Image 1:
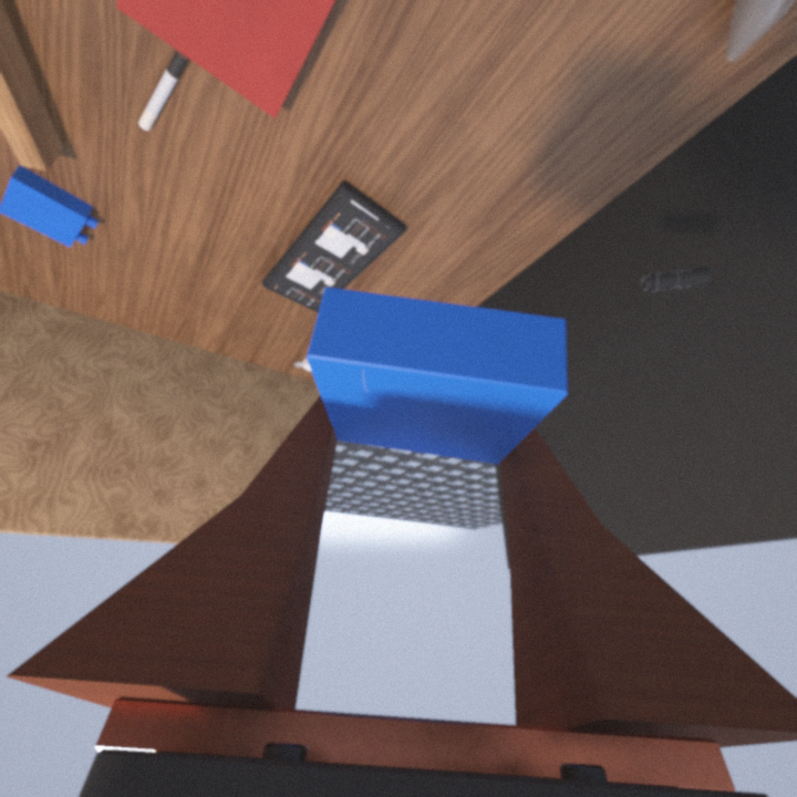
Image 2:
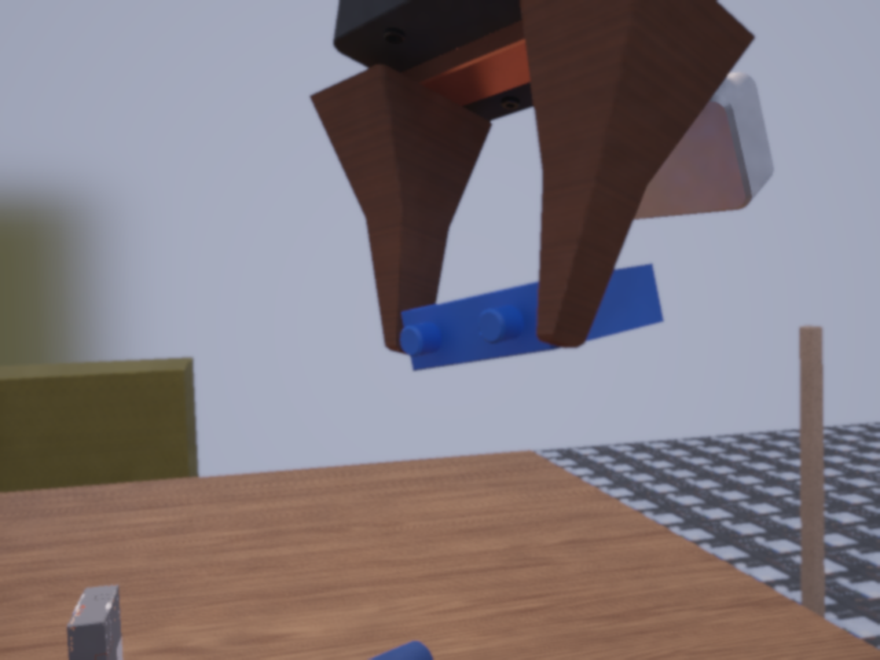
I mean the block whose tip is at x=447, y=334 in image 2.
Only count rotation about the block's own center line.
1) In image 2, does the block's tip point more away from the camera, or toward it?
toward
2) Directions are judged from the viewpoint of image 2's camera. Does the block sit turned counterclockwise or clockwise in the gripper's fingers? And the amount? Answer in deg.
4.1° counterclockwise
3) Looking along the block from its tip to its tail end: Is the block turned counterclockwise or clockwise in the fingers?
counterclockwise
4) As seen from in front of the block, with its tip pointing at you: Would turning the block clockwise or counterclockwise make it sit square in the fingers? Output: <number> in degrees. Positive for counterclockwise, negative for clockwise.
-4.1
